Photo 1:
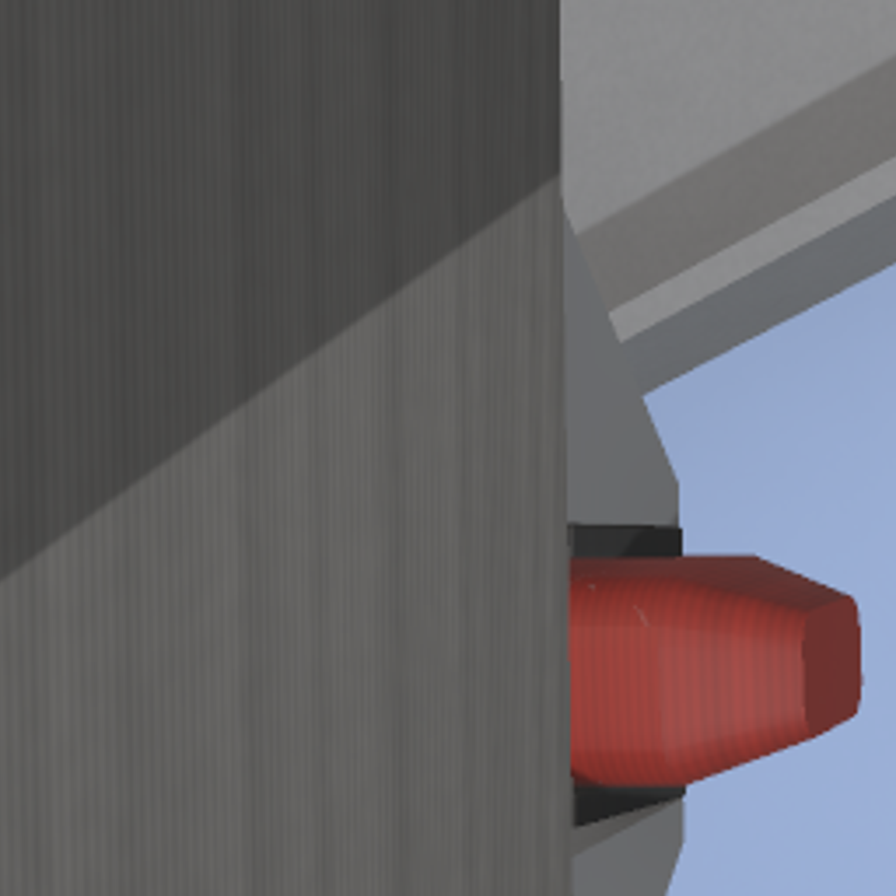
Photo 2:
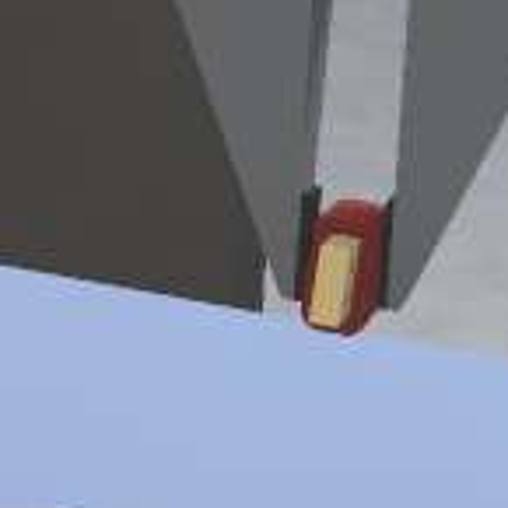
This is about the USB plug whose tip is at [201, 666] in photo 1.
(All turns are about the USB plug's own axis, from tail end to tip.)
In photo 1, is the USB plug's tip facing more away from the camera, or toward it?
Away
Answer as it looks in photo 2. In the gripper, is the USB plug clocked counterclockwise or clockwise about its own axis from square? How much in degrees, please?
Clockwise, 4°
